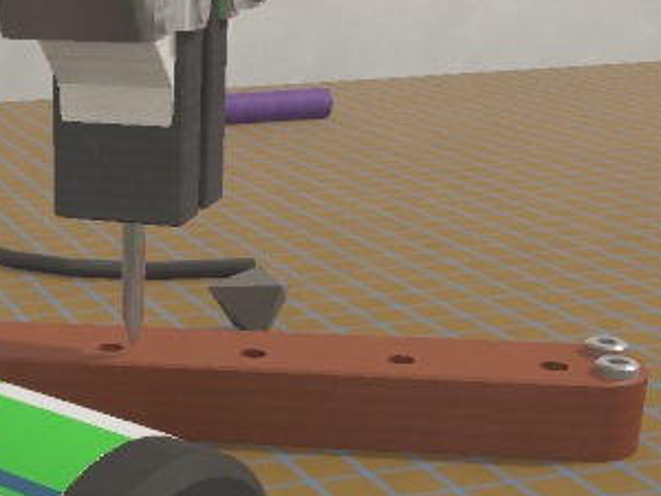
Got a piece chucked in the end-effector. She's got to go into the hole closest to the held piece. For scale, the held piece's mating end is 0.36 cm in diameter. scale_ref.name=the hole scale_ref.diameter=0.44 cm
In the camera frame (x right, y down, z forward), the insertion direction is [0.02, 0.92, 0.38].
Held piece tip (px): (133,347)
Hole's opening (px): (110,347)
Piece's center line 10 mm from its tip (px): (133,287)
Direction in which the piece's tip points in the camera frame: [0.02, 0.92, 0.38]
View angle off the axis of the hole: 71.7°
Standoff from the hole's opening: 1.4 mm
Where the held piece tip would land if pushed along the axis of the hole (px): (133,355)
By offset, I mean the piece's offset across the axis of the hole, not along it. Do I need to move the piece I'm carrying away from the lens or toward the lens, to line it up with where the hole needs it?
I need to move it away from the lens.
